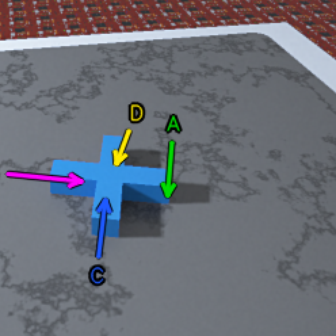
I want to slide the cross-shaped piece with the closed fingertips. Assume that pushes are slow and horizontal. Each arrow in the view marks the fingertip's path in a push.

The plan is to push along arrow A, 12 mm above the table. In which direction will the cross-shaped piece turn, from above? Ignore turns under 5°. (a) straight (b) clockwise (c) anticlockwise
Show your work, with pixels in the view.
The push goes from [172, 142] to [167, 195].
In the view, it goes mostly down.
The center of mass is at [110, 181].
The push's line passes right of the center of mass.
Pushing down, right of the center of mass, turns it clockwise.
Answer: b
